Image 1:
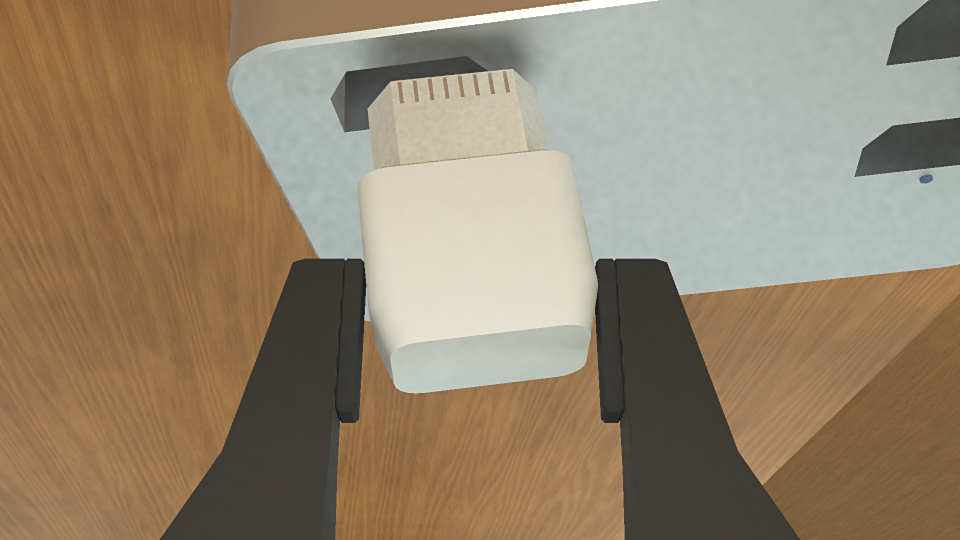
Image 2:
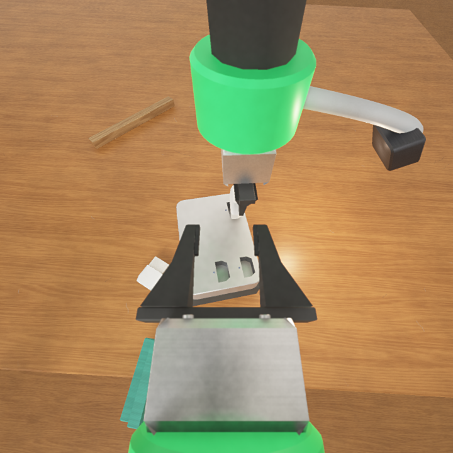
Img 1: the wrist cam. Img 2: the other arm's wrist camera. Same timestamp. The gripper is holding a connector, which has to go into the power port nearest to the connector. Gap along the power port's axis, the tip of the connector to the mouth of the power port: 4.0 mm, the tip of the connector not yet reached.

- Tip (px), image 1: (452, 104)
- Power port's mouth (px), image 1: (415, 94)
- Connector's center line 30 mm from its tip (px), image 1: (482, 300)
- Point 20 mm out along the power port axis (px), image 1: (418, 218)
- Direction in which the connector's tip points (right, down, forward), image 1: [-0.13, -0.86, 0.50]
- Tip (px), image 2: (235, 210)
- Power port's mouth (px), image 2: (233, 209)
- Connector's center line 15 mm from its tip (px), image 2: (237, 204)
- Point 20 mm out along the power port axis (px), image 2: (234, 199)
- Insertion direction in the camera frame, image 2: [-0.02, 0.48, 0.88]
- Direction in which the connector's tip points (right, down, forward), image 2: [-0.05, 0.41, 0.91]
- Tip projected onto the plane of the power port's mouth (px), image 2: (235, 212)
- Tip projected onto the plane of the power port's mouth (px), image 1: (451, 80)
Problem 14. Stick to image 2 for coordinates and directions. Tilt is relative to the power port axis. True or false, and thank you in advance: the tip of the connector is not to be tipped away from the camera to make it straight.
True
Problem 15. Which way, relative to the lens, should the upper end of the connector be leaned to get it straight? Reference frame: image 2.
Away from the lens
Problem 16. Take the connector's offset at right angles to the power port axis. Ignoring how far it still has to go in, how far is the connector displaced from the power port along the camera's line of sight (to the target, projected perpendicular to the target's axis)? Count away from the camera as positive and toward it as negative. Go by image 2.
-4.5 mm
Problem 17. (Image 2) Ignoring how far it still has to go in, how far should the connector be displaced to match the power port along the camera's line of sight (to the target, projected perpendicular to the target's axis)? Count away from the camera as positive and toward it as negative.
+4.5 mm
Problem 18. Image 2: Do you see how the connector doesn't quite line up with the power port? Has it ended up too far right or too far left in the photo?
It's ended up too far right.
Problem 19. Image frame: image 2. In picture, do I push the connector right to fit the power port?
No
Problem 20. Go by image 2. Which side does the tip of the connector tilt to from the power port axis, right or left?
Left
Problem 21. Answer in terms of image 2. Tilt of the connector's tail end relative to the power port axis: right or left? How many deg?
Right, 2 degrees
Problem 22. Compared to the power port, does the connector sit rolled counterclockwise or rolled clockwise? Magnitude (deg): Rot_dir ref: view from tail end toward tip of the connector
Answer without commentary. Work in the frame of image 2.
Clockwise, 8 degrees
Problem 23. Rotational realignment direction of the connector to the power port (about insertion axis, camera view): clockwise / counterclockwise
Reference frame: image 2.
counterclockwise
